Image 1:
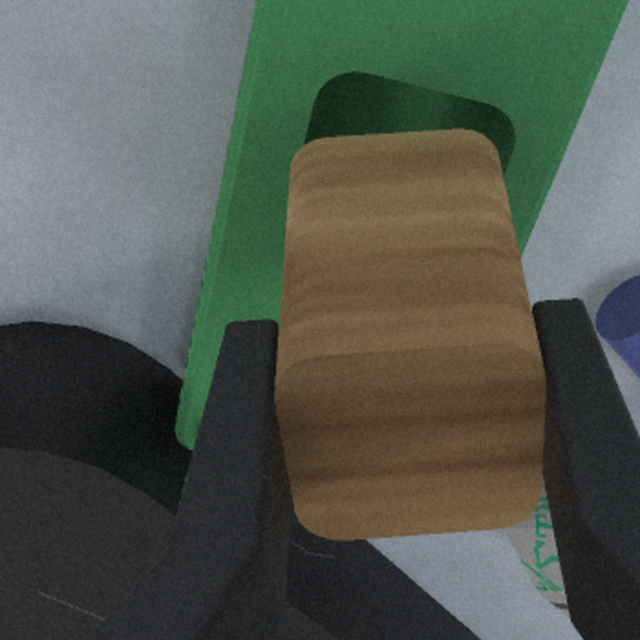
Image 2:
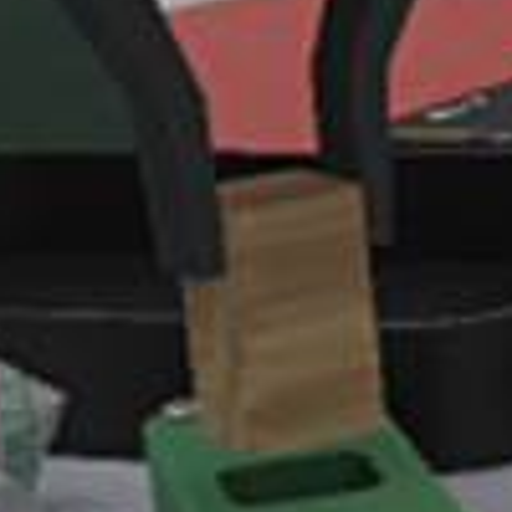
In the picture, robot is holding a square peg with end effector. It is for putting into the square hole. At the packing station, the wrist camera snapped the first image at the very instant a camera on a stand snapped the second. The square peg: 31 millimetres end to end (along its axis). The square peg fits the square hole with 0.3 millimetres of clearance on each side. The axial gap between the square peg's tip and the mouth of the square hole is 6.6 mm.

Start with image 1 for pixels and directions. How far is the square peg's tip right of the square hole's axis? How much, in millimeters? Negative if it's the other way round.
-0.4
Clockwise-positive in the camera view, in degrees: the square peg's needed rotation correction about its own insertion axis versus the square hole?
19°
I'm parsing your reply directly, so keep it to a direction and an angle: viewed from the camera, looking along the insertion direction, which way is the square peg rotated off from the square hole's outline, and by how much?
counterclockwise 19°
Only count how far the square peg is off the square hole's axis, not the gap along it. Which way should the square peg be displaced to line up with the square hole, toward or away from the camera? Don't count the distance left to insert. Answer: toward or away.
toward
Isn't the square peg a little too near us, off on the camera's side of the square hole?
No
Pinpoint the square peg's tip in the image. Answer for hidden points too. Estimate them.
[399, 224]
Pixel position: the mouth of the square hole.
[399, 179]
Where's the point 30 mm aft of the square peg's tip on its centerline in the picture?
[414, 437]
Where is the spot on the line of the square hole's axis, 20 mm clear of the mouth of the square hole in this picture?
[408, 296]
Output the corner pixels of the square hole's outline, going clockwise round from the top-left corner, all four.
[323, 62], [527, 113], [464, 279], [280, 240]
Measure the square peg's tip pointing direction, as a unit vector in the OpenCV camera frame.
[-0.07, -0.67, 0.74]
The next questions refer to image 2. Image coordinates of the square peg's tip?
[292, 427]
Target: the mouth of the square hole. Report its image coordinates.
[299, 478]
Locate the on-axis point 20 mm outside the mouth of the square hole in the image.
[283, 329]
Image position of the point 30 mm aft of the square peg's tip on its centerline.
[267, 201]
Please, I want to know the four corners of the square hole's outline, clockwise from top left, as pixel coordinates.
[211, 469], [361, 448], [390, 487], [233, 510]
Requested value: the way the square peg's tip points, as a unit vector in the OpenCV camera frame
[0.07, 0.95, 0.29]
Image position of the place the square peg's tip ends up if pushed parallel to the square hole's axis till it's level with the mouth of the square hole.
[297, 475]
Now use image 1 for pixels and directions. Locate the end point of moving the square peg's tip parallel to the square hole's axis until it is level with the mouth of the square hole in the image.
[396, 189]
